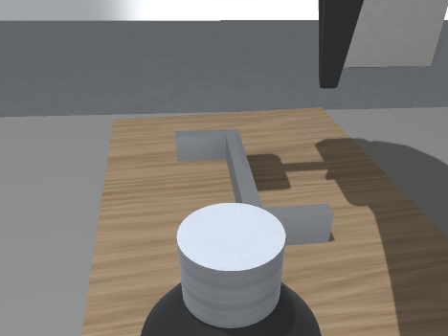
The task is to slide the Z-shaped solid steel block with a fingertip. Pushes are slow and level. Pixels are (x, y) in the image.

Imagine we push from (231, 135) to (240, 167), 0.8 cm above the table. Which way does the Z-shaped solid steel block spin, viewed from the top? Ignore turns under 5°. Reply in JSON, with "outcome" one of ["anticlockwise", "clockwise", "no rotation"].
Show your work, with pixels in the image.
In the image, it goes mostly down.
The center of mass is at (241, 179). Projected to the push's height, it's at (241, 185).
The push's line passes through the center of mass.
Pushing down, through the center of mass, slides it with almost no turn.
Answer: {"outcome": "no rotation"}
